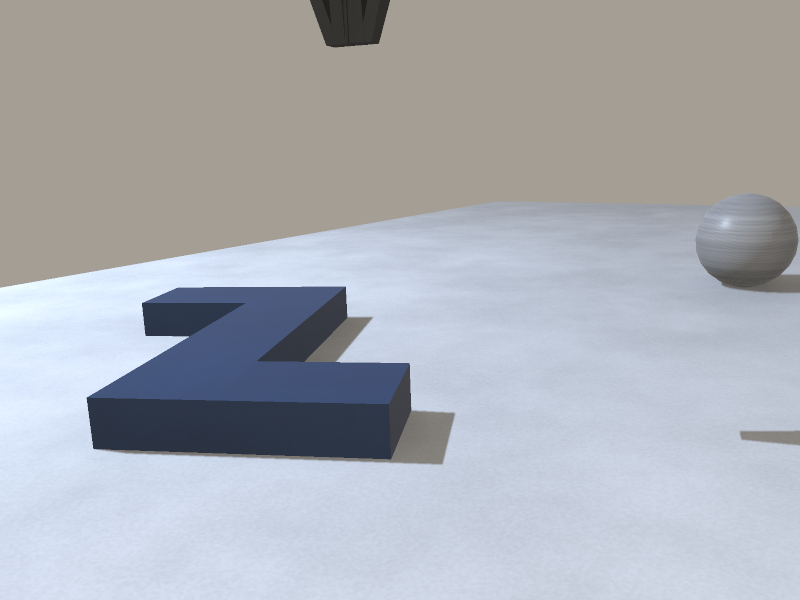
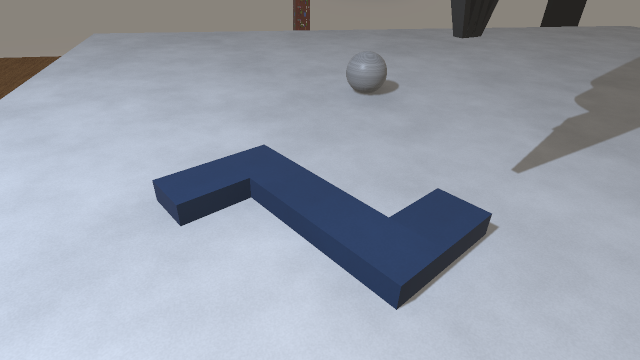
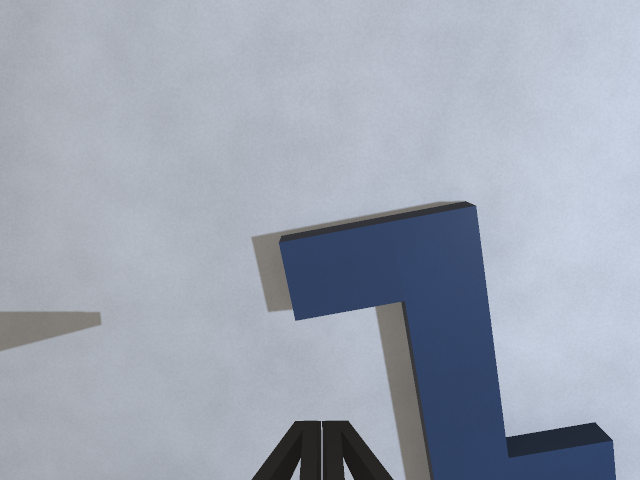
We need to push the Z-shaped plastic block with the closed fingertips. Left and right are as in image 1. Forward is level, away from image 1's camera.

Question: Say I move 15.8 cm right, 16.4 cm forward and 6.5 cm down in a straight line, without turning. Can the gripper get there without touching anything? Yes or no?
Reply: No
